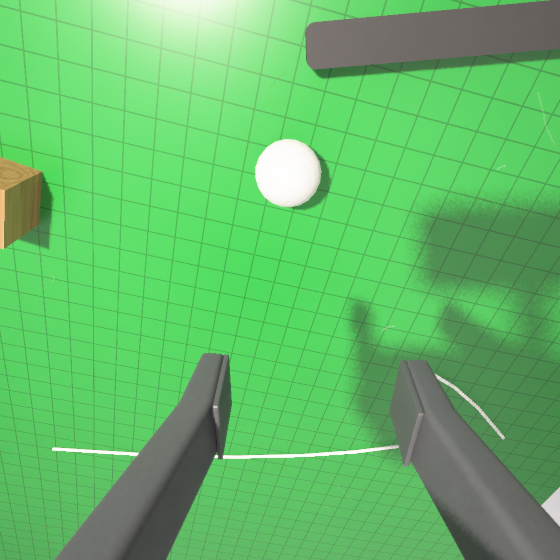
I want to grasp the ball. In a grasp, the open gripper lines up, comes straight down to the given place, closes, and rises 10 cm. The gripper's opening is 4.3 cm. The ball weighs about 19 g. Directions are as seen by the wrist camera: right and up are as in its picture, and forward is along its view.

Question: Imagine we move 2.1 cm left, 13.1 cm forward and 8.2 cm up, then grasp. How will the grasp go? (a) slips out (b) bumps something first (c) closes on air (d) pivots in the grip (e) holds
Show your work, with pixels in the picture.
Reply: Open fingertips: (222, 185) and (295, 187)
Their height above the table: 2.8 cm
Way in: a finger hits the ball at (296, 182).
Answer: b
